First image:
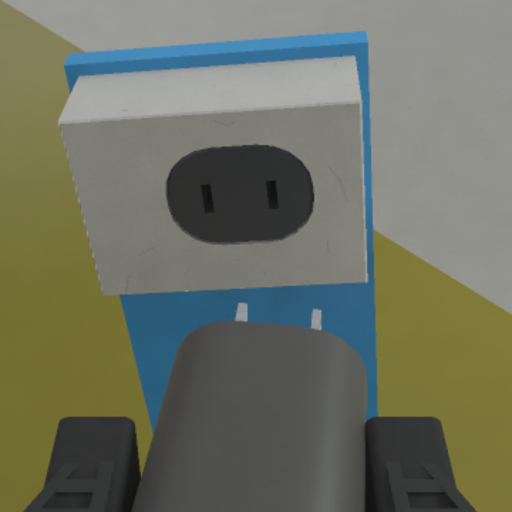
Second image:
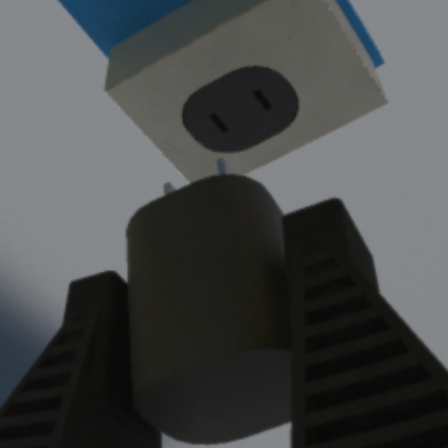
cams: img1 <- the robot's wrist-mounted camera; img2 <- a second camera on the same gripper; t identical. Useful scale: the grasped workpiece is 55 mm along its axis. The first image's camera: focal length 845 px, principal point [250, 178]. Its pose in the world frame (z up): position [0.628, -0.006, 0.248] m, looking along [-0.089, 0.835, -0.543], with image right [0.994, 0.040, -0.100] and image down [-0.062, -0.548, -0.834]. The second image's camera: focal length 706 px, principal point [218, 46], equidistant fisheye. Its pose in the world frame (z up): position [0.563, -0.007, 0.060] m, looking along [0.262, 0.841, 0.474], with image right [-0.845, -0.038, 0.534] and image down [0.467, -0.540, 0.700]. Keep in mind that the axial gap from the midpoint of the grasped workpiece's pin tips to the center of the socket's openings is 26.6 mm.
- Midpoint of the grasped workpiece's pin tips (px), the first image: [279, 318]
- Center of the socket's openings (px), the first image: [239, 196]
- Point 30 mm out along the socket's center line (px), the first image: [230, 299]
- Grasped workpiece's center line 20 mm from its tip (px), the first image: [266, 406]
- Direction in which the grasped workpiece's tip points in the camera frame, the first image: [0.13, -0.54, 0.83]
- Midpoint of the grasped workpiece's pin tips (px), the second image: [199, 179]
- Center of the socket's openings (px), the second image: [240, 111]
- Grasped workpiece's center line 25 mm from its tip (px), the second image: [212, 266]
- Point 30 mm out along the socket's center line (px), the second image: [249, 198]
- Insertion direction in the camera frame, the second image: [-0.04, -0.54, 0.84]
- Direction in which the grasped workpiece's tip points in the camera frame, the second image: [-0.12, -0.51, 0.85]
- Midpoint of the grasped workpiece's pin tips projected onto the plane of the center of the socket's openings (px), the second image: [197, 104]
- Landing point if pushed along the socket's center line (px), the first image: [281, 227]
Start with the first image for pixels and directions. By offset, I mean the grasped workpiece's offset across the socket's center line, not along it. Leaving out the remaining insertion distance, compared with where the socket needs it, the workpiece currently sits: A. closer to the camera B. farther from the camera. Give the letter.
B
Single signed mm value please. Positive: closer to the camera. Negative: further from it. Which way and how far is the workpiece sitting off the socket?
-7
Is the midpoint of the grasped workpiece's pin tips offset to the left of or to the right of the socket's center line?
Right
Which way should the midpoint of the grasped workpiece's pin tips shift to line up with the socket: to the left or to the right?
Left
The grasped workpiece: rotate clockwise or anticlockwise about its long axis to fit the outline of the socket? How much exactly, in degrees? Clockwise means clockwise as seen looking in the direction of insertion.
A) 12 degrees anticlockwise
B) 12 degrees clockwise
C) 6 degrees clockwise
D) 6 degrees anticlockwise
D
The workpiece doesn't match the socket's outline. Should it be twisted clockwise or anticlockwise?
anticlockwise
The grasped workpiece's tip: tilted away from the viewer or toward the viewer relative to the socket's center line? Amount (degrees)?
0 degrees
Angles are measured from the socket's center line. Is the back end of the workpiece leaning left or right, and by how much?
Left, 5°
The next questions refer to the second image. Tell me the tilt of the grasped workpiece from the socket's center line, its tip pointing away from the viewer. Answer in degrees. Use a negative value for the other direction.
2
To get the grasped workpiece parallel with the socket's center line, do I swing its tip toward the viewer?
Yes
